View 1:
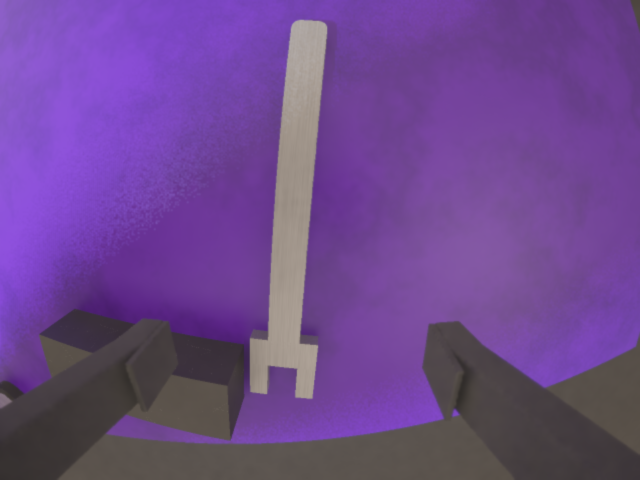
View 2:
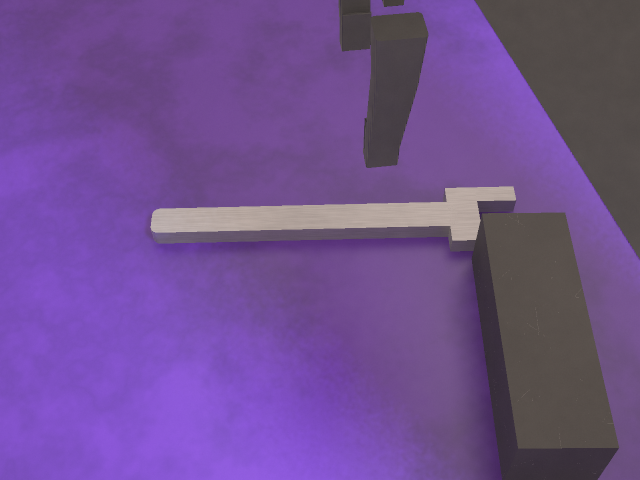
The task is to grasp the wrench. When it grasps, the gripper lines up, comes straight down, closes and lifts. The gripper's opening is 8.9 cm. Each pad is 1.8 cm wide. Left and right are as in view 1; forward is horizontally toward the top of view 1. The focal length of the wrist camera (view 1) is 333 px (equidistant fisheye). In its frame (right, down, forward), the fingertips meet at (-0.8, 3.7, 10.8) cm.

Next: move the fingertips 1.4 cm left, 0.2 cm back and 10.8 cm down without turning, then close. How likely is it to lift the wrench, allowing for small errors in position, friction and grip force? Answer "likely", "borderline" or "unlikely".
likely

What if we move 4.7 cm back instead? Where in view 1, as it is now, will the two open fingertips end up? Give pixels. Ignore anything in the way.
(197, 432) and (407, 437)

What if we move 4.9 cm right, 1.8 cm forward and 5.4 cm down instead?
(313, 254) and (488, 252)

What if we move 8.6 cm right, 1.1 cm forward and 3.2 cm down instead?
(400, 285) and (565, 276)

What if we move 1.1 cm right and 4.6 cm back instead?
(220, 433) and (431, 432)
